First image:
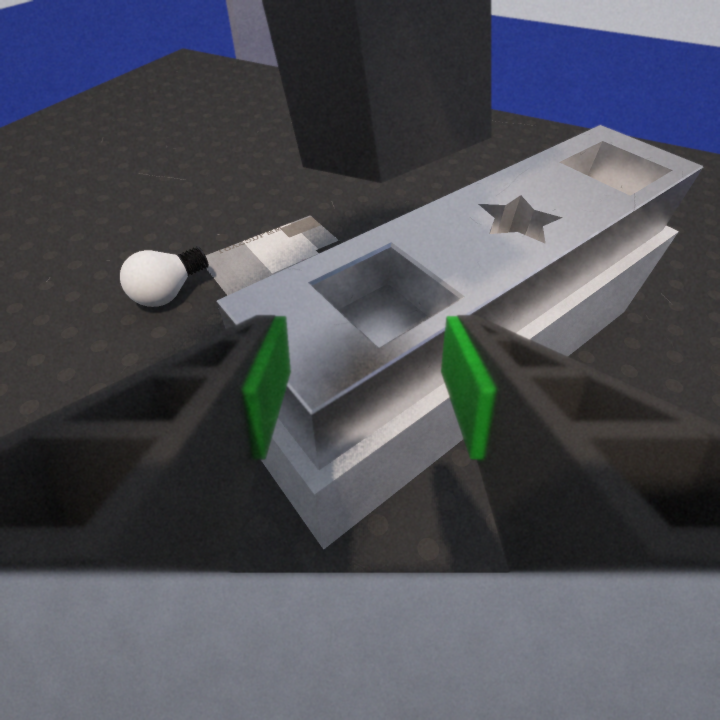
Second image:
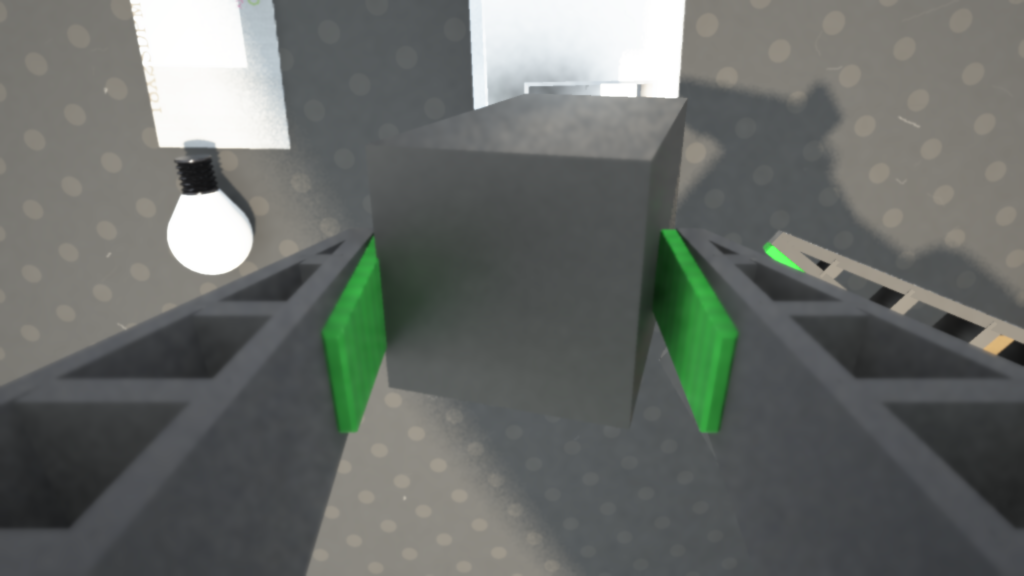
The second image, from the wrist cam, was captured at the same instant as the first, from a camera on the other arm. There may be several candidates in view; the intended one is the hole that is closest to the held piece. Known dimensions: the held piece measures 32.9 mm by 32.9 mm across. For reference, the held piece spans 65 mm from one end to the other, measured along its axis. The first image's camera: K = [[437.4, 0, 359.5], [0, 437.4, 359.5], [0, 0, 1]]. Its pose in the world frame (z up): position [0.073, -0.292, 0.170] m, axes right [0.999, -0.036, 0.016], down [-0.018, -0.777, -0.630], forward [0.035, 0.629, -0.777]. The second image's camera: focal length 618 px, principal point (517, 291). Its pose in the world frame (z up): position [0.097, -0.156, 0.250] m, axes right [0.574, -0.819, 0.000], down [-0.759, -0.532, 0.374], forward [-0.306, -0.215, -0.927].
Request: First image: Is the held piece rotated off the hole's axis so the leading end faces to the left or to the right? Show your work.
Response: Leading end at (392, 153)
20 mm back along its center line: (380, 55)
If it were straight, that would be at (399, 57)
The difference has a component of 20.0 px to the left
At about 4.69 px/mm, that's 20.0 / 4.69 = 4.3 mm
Its back end leans asin(4.3 / 20) = 12° that way, so its leading end points to the right
Answer: Right
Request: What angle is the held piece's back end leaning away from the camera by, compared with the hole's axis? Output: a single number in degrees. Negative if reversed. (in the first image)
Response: 12
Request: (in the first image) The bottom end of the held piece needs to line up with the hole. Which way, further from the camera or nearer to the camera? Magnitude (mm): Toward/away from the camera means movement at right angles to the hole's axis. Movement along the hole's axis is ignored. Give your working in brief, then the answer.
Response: Leading end at (392, 153), hole at (385, 289)
Gap along the axis ≈ 42.1 mm
Pushed straight in, it lands at (382, 284)
Its miss has a component of 4.9 px further from the camera
Scale that way ≈ 2.11 px/mm
Offset = 4.9 / 2.11 = 2.3 mm
Answer: Nearer, 2.3 mm
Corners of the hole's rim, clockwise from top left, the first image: (312, 282), (391, 244), (460, 296), (379, 345)
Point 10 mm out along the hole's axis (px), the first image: (387, 264)
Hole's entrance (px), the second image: (589, 148)
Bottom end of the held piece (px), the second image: (599, 176)
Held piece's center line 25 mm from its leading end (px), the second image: (573, 206)
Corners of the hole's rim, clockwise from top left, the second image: (528, 86), (653, 83), (646, 206), (530, 208)
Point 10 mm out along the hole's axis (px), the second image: (593, 154)
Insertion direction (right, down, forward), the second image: [0.00, -0.37, 0.93]
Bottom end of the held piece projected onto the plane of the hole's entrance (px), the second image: (580, 145)
